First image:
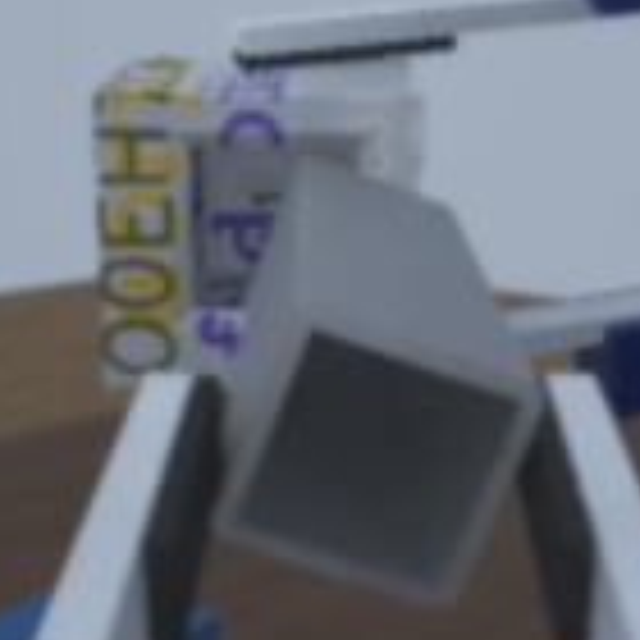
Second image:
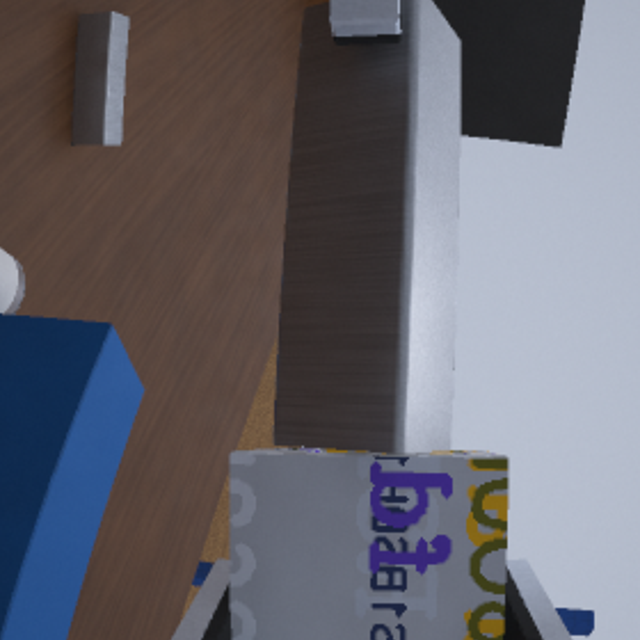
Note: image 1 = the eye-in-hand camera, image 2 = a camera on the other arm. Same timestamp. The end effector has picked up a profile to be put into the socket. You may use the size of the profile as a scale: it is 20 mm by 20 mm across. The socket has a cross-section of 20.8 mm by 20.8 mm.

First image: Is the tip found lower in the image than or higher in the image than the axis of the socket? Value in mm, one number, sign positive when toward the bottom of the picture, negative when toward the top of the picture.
2.7
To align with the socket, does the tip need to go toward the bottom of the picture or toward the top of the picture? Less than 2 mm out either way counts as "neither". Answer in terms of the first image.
Up
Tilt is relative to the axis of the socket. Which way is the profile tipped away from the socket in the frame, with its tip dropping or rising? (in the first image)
dropping
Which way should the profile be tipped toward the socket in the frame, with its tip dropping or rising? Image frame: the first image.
rising
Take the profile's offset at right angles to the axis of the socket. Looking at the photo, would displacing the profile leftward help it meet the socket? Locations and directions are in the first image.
Yes
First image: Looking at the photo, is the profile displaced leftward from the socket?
No
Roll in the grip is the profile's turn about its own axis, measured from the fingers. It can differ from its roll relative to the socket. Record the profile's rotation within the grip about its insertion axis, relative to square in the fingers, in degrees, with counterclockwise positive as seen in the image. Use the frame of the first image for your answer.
-21°
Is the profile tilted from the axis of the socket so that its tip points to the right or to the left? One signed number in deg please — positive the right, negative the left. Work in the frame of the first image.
-2
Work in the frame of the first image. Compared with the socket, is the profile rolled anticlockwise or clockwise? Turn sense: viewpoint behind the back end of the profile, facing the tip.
Clockwise
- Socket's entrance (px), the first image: (273, 233)
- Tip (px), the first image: (349, 255)
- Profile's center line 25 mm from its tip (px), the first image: (357, 311)
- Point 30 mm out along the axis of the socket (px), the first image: (259, 307)
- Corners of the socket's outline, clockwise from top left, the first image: (186, 148), (359, 148), (360, 315), (190, 314)
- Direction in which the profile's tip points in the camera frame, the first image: [-0.05, -0.08, 1.00]
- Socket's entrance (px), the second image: (386, 451)
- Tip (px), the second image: (365, 447)
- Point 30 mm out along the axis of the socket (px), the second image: (389, 264)
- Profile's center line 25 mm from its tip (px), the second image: (372, 276)
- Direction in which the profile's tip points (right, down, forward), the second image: [-0.04, 1.00, -0.02]
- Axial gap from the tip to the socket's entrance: 0.7 mm
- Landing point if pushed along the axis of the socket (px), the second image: (365, 452)
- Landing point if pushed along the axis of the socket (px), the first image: (349, 254)
